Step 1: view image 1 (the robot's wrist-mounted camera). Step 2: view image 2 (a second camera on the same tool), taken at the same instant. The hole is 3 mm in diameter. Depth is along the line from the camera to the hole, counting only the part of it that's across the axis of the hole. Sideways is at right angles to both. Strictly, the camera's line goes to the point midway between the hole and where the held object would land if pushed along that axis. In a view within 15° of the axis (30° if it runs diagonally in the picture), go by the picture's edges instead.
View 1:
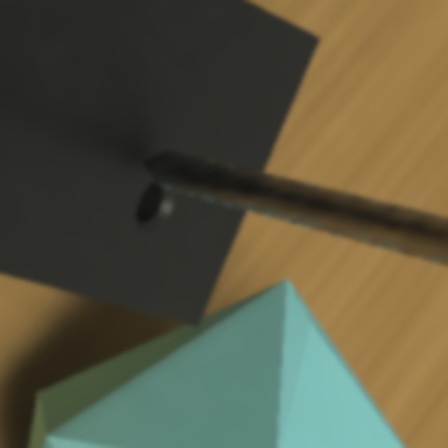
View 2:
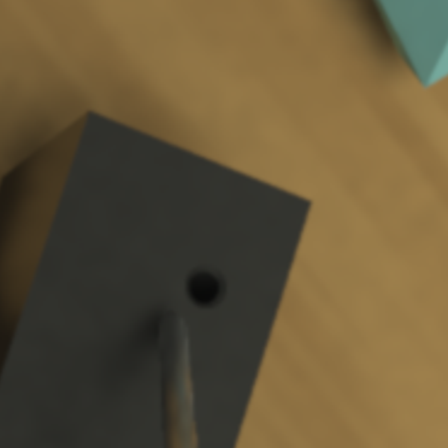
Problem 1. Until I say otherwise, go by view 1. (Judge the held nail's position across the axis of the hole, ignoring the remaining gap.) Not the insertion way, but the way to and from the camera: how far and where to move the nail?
3.6 mm farther from the camera

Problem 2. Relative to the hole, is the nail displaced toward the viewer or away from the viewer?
Toward the viewer

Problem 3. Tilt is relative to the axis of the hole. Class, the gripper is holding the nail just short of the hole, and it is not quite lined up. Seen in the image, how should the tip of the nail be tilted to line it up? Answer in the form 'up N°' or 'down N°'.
up 4°

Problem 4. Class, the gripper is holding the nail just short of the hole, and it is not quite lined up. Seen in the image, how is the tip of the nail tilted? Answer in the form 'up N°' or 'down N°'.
down 4°

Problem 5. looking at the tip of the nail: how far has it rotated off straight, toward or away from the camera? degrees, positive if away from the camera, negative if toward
+31°
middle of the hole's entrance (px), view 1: (155, 204)
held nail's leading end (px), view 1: (145, 163)
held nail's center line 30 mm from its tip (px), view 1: (361, 219)
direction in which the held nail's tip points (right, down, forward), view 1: [-0.53, -0.03, 0.85]
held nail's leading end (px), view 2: (171, 313)
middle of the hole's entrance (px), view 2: (205, 286)
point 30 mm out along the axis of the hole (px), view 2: (324, 242)
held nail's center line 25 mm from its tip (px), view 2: (178, 422)
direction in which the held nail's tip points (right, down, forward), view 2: [-0.07, -0.41, 0.91]
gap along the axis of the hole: 0.2 mm
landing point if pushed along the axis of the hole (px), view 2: (170, 313)
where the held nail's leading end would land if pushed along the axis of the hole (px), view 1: (142, 161)

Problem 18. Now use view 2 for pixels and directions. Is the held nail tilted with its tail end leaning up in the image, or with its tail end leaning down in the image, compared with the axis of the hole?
down

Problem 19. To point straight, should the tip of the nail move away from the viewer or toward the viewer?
toward

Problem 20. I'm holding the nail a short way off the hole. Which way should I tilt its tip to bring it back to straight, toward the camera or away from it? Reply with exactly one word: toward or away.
toward
